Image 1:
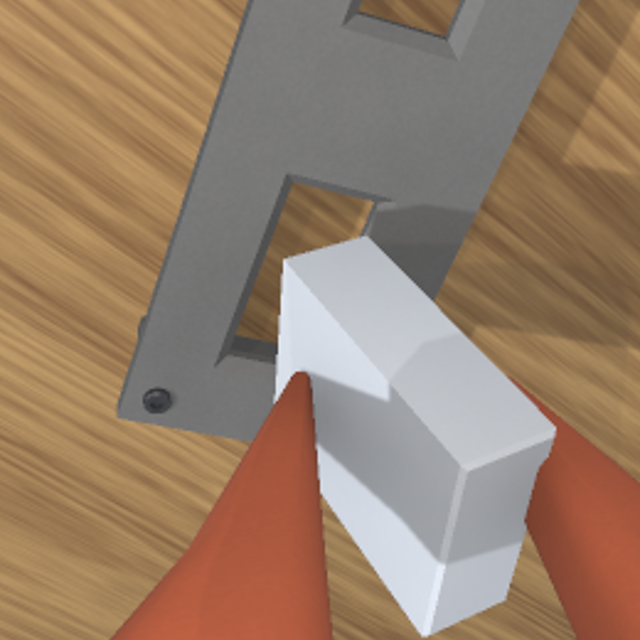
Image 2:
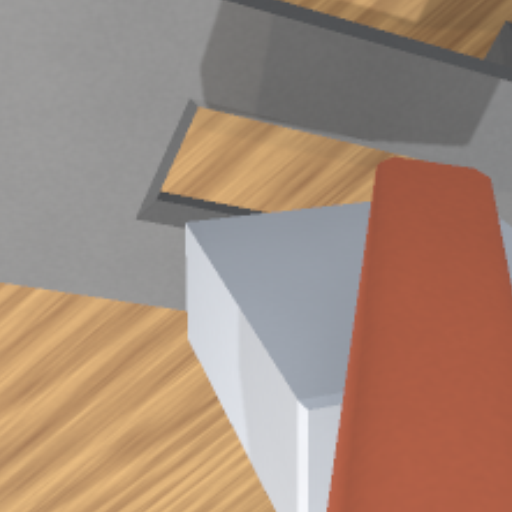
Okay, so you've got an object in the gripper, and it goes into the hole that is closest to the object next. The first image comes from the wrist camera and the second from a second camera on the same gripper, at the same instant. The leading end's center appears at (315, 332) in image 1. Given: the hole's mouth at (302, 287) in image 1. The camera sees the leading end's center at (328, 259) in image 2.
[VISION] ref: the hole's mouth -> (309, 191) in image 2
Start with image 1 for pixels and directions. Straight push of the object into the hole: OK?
No. Tilt the object's rear end 18 degrees left and 12 degrees toward the camera, pivoting on its leading end. Roll it 18 degrees clockwise, as seen from its rear end. Then slide it straight in.

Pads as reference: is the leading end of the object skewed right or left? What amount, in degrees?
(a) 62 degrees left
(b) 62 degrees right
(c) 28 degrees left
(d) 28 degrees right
c
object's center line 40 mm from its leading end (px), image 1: (478, 529)
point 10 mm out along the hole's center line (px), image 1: (312, 323)
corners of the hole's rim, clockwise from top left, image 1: (294, 187), (381, 208), (308, 377), (228, 361)
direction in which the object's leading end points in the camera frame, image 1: [-0.45, -0.56, 0.70]
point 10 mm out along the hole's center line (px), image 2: (325, 247)
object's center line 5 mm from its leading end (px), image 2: (343, 276)
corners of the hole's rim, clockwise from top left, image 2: (200, 116), (452, 175), (404, 257), (157, 209)
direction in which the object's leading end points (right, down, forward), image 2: [-0.41, -0.23, 0.88]
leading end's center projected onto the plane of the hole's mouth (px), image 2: (309, 190)
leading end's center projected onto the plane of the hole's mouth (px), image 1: (302, 287)
